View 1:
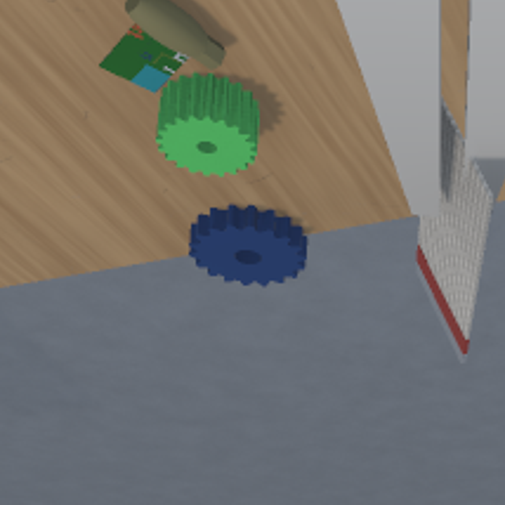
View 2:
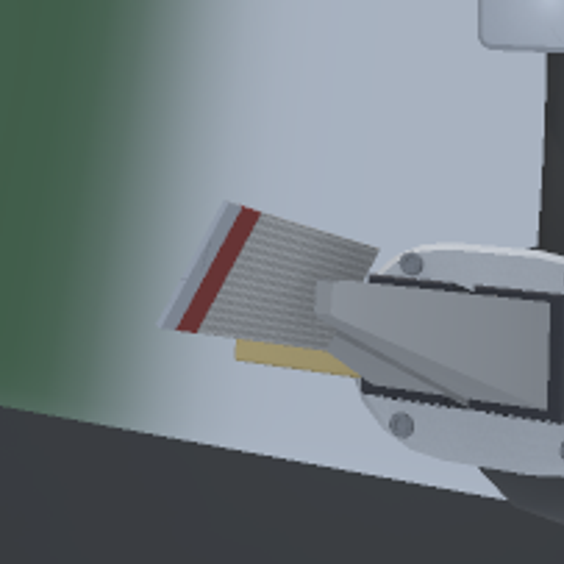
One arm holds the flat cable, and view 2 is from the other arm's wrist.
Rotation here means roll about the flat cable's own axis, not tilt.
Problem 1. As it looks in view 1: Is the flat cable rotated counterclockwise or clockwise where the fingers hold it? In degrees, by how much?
Counterclockwise, 26°

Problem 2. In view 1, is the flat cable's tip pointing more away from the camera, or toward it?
Away

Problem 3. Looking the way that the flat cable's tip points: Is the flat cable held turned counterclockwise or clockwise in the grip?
Counterclockwise

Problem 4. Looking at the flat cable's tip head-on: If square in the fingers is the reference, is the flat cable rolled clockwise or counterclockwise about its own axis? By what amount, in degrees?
Clockwise, 26°

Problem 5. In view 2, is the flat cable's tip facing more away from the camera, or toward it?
Toward

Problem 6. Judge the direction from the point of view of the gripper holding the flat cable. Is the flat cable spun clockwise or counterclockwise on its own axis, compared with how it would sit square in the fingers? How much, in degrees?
Counterclockwise, 26°
